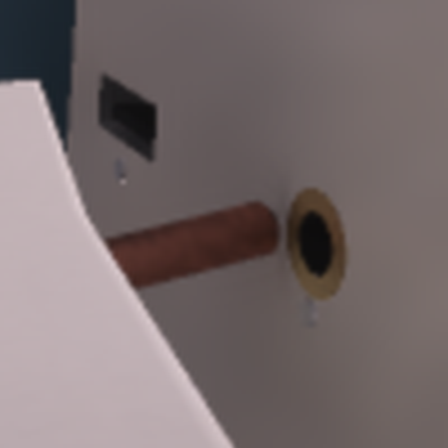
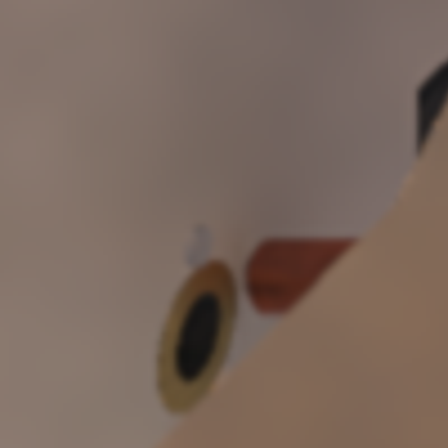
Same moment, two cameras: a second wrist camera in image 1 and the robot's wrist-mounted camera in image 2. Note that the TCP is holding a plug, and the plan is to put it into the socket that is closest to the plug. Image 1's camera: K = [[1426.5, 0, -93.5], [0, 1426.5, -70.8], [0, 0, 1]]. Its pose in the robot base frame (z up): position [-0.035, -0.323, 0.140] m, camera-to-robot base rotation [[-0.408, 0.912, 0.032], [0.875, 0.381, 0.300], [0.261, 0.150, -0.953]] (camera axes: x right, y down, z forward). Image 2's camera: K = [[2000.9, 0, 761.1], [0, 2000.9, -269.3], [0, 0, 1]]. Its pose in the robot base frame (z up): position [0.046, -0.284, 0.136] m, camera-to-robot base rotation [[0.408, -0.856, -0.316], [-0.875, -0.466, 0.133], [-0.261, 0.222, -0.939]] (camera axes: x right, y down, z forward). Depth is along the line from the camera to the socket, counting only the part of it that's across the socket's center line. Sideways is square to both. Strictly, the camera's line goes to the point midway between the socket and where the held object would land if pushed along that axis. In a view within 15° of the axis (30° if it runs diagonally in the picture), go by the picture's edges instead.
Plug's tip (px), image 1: (270,225)
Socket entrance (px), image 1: (315,243)
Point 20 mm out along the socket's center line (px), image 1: (47,259)
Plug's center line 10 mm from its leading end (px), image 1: (146,257)
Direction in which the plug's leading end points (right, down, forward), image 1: [0.95, -0.18, 0.24]
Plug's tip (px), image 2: (257,276)
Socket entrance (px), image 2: (197,336)
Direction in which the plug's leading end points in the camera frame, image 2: [-0.95, 0.08, 0.29]
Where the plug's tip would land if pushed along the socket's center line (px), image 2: (250,275)
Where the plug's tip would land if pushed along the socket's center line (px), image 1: (275,225)
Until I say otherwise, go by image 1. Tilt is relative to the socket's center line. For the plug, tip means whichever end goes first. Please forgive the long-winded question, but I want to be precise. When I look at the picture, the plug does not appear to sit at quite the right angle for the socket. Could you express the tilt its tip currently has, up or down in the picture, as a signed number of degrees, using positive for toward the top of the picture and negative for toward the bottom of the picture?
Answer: +10°
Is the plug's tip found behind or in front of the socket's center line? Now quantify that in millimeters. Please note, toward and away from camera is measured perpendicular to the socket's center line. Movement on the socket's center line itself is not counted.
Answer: Behind, 5 mm
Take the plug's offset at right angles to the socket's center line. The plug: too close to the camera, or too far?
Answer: Too far
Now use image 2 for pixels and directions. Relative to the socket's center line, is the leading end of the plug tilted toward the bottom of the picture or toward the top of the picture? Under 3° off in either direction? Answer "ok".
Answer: Down
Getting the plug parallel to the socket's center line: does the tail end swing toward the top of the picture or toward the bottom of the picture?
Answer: Down
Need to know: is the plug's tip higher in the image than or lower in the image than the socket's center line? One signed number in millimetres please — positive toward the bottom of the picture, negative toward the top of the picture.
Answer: -3
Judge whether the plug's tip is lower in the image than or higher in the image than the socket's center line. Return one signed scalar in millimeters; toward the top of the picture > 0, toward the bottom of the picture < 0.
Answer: +3
